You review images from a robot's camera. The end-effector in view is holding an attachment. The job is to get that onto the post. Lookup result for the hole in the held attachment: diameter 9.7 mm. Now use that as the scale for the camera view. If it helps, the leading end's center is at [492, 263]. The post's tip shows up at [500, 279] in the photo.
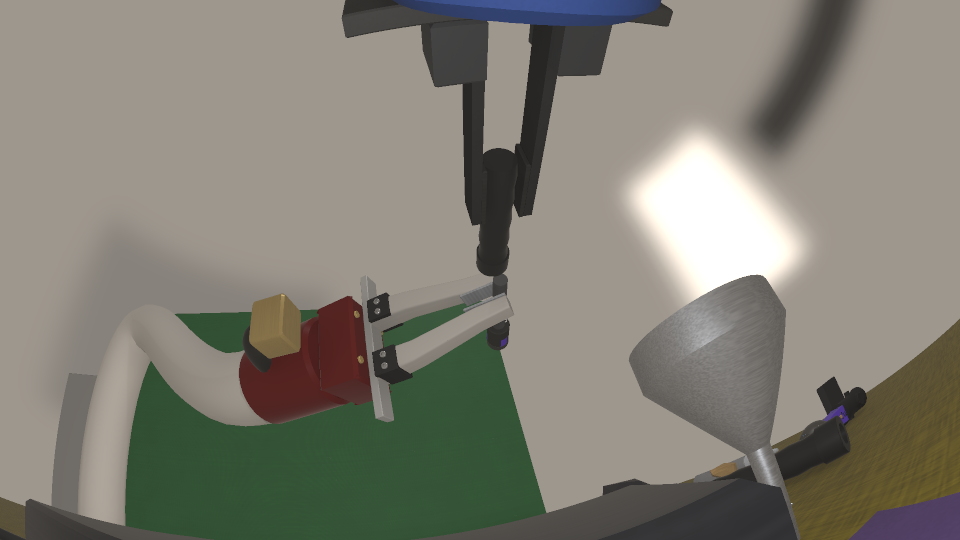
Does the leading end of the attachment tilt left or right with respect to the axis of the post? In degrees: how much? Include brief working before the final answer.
Leading end at [492, 263]
50 mm back along its center line: [496, 199]
If it were straight, that would be at [492, 191]
The difference has a component of 4.2 px right
At about 2.37 px/mm, that's 4.2 / 2.37 = 1.8 mm
Its tail end leans asin(1.8 / 50) = 2° that way, so its leading end points left
=> Left, 2°

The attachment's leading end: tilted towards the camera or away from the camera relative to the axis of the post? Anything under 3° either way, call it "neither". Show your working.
Leading end at [492, 263]
50 mm back along its center line: [496, 199]
If it were straight, that would be at [492, 191]
The difference has a component of 7.7 px towards the camera
At about 1.56 px/mm, that's 7.7 / 1.56 = 4.9 mm
Its tail end leans asin(4.9 / 50) = 6° that way, so its leading end points away from the camera
=> Away

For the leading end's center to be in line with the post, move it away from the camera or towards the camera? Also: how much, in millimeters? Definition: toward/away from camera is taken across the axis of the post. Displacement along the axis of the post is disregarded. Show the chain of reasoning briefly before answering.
Leading end at [492, 263], post at [500, 279]
Gap along the axis ≈ 24.4 mm
Pushed straight on, it lands at [491, 289]
Its miss has a component of 9.8 px towards the camera
Scale that way ≈ 1.4 px/mm
Offset = 9.8 / 1.4 = 7.0 mm
=> Away, 7.0 mm
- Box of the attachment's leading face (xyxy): [476, 250, 507, 276]
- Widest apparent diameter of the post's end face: 15 px
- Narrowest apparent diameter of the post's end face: 12 px
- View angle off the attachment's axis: 32°
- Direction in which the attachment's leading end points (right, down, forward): [-0.03, 0.51, 0.86]
